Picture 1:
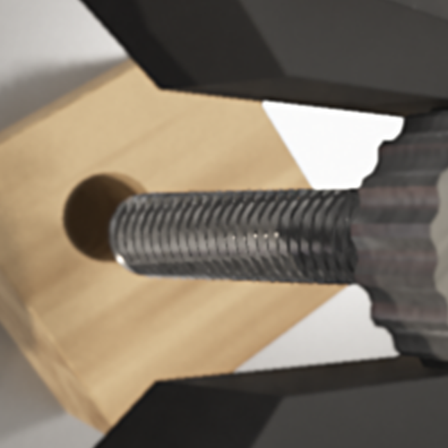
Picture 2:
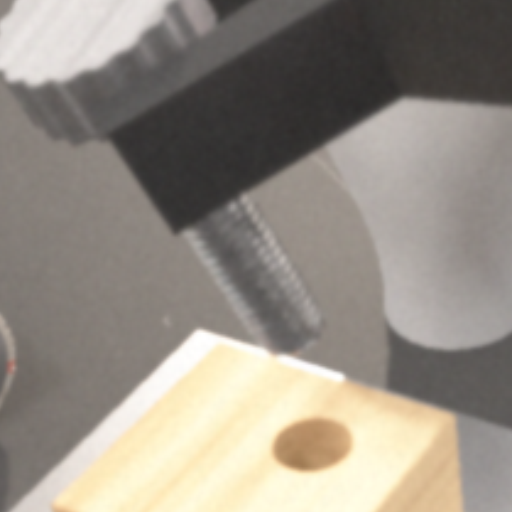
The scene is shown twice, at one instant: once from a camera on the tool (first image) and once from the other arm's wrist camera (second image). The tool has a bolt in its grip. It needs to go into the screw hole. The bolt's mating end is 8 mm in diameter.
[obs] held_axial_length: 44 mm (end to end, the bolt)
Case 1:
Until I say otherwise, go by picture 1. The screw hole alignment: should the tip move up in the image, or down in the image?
Up

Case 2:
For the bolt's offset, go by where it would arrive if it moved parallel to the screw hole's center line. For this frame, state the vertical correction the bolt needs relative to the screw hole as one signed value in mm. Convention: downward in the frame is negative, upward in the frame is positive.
+1.7 mm

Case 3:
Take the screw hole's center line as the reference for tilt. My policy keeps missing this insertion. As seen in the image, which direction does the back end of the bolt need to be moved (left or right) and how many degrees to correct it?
Left, 19 degrees

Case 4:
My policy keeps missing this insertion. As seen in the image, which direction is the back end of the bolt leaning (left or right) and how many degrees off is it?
Right, 19 degrees
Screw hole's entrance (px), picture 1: (110, 217)
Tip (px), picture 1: (146, 234)
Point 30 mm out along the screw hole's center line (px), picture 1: (201, 214)
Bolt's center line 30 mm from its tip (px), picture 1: (378, 236)
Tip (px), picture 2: (293, 331)
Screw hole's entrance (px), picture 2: (312, 444)
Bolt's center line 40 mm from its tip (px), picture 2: (110, 47)
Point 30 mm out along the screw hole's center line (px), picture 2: (279, 219)
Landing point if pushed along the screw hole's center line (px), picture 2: (309, 435)
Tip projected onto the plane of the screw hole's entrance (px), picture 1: (107, 234)
